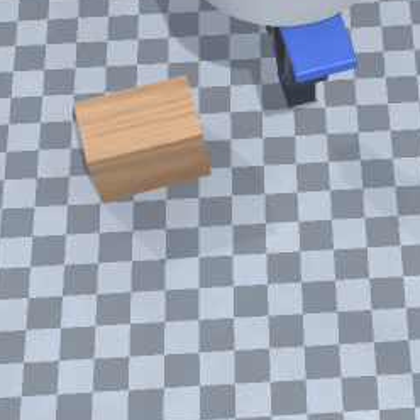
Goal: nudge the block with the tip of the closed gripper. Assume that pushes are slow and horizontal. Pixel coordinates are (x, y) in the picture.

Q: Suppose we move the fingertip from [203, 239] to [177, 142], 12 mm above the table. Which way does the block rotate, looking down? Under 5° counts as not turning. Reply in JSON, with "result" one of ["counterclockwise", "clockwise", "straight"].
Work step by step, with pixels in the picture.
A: In the picture, it goes mostly up.
The center of mass is at [143, 139]. Projected to the push's height, it's at [145, 146].
The push's line passes right of the center of mass.
Pushing up, right of the center of mass, turns it counterclockwise.
Answer: {"result": "counterclockwise"}
